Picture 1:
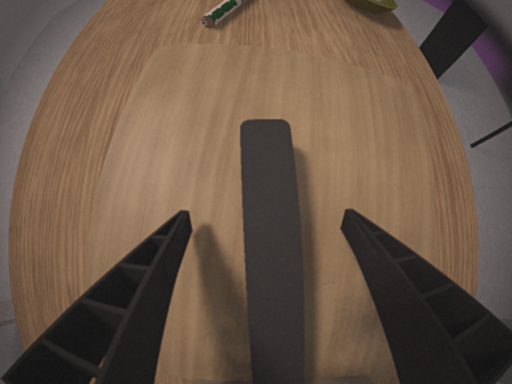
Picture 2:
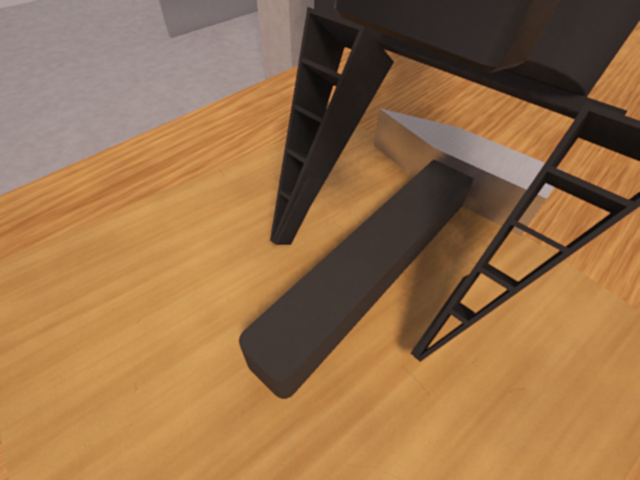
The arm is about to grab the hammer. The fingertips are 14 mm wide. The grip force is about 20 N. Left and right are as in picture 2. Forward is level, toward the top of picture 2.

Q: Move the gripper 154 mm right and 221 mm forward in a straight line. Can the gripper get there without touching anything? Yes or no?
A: No
